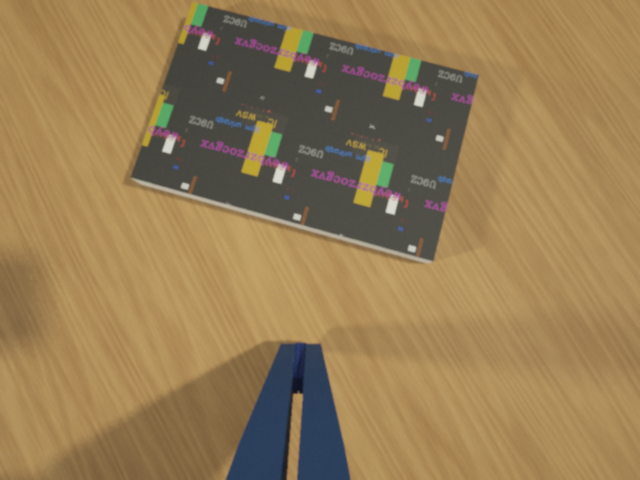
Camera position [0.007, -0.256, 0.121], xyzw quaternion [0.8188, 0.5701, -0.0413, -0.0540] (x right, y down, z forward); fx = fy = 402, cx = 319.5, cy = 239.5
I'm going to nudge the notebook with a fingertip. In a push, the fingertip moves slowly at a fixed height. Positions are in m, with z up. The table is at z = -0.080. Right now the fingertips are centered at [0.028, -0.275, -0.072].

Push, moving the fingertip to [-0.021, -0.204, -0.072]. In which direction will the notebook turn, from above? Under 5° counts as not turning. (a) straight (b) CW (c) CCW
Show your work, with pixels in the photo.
The push goes from [301, 349] to [403, 201].
In the photo, it goes mostly up.
The center of mass is at [307, 130].
The push's line passes right of the center of mass.
Pushing up, right of the center of mass, turns it counterclockwise.
Answer: c
